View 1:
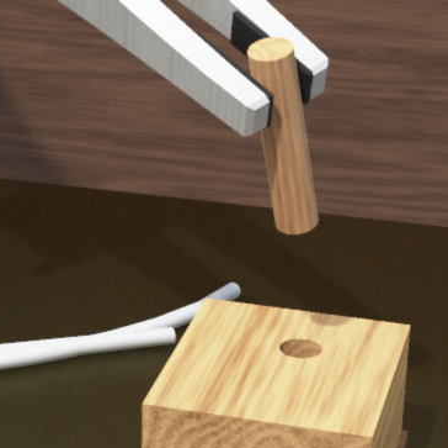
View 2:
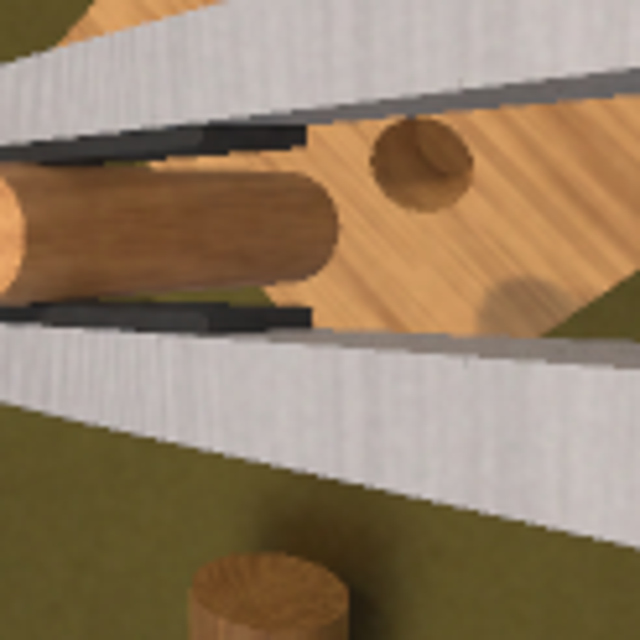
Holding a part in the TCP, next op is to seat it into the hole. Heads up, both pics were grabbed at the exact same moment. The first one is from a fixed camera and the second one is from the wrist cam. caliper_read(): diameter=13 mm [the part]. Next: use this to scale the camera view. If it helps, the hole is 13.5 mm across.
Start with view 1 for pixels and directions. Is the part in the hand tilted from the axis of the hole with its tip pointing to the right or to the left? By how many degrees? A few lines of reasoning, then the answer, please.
Tip at (297, 221)
50 mm back along its center line: (275, 78)
If it were straight, that would be at (305, 60)
The difference has a component of 29.0 px to the left
At about 3.51 px/mm, that's 29.0 / 3.51 = 8.3 mm
Its rear end leans asin(8.3 / 50) = 10° that way, so its tip points to the right
Answer: right, 10°
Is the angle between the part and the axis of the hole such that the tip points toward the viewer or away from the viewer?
away
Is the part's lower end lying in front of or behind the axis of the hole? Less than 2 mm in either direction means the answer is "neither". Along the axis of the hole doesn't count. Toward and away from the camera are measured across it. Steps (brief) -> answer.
View 1: tip at (297, 221), hole at (300, 348)
View 2: tip at (285, 227), hole at (421, 165)
Let g be the gap along the axis, d the offset away from view 1's camera, and s the offset to the right in view 1
s ≈ -3.2 mm
In view 1 it looks 37.8 mm out along the axis: 0.89 g + 0.45 d = 37.8
In view 2 it looks -3.4 mm across the axis (down is positive): 0.97 d + 0.23 s = -3.4
Solving: g = 43.9 mm, d = -2.7 mm
Answer: in front
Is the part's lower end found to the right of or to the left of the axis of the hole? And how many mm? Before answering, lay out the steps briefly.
Tip at (297, 221), hole at (300, 348)
Gap along the axis ≈ 43.7 mm
Pushed straight in, it lands at (290, 351)
Its miss has a component of 10.3 px to the left
Scale that way ≈ 3.22 px/mm
Offset = 10.3 / 3.22 = 3.2 mm
Answer: left, 3.2 mm
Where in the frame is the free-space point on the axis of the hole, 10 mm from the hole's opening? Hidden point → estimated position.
(302, 319)
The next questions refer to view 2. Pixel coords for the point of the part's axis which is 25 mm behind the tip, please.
(169, 230)
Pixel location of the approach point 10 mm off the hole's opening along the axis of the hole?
(394, 184)
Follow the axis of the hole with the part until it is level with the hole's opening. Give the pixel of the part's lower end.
(418, 135)
